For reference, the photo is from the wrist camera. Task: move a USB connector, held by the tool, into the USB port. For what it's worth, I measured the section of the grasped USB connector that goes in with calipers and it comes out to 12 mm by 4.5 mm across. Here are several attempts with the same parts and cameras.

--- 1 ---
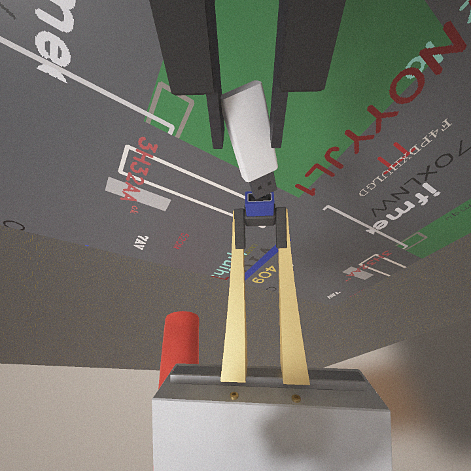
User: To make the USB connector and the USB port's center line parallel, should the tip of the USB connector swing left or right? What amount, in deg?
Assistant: 11 degrees left
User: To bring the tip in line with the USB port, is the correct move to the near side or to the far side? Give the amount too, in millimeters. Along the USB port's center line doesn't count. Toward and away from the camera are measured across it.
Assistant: 4.5 mm to the far side
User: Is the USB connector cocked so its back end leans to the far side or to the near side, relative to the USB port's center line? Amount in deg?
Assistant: 17 degrees to the far side
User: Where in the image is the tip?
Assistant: x=264, y=192
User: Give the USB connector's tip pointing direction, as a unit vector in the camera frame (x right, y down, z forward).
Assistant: [0.28, 0.68, 0.68]

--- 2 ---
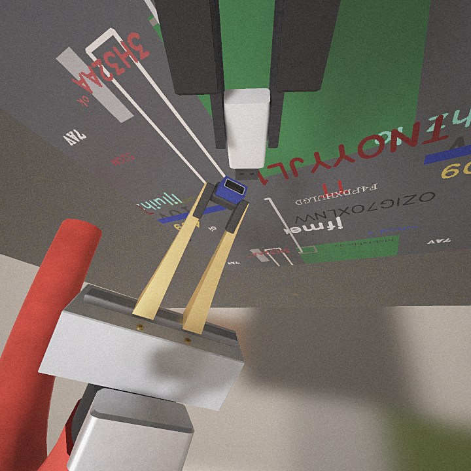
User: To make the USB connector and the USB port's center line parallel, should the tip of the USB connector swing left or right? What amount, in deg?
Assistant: 23 degrees left
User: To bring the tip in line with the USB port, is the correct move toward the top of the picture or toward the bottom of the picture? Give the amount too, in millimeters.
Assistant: 2.5 mm up
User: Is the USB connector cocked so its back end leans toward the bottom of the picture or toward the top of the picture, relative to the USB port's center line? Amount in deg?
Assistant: 10 degrees up
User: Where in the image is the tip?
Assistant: x=246, y=176
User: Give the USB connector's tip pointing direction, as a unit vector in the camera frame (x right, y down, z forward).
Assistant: [0.04, 0.35, 0.93]

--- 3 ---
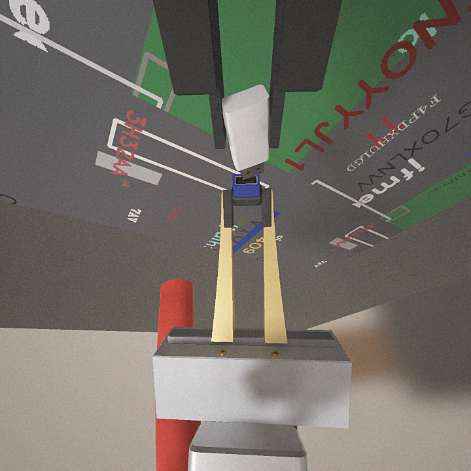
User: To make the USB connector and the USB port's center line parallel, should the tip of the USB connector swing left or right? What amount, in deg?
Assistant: 2 degrees left
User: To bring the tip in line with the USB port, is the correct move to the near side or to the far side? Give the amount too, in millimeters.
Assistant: 3.5 mm to the far side
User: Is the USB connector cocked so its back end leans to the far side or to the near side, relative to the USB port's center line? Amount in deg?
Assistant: 2 degrees to the near side
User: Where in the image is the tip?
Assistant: x=252, y=173
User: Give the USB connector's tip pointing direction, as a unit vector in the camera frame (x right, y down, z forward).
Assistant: [0.12, 0.29, 0.95]
